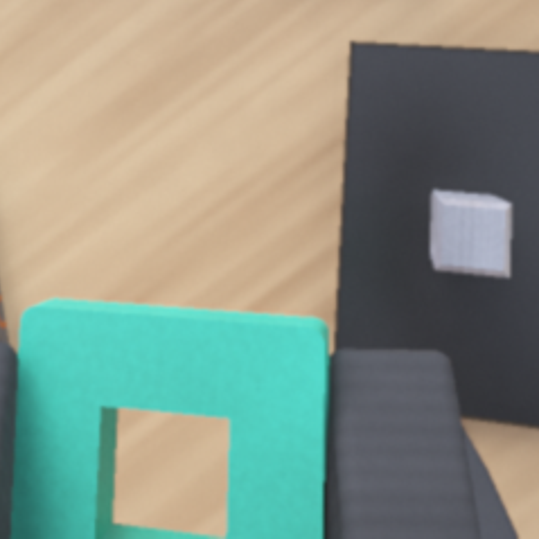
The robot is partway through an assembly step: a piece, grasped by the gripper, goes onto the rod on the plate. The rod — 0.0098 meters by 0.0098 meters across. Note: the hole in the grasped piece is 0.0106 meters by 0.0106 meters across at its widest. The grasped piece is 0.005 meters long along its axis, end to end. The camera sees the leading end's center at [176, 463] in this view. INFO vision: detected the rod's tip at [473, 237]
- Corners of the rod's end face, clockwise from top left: [443, 204], [505, 209], [503, 270], [441, 264]
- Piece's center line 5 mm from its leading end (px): [161, 482]
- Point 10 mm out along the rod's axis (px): [478, 243]
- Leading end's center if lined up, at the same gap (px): [518, 292]
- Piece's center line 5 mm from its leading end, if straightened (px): [161, 482]
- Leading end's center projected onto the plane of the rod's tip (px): [270, 340]
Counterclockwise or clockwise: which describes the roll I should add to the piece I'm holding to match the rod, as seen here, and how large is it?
Clockwise, 2°.
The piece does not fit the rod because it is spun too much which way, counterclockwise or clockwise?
counterclockwise
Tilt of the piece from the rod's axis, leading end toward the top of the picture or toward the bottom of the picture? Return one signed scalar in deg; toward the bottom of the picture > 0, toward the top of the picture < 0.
0
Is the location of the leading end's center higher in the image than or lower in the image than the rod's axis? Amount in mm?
Lower, 15 mm
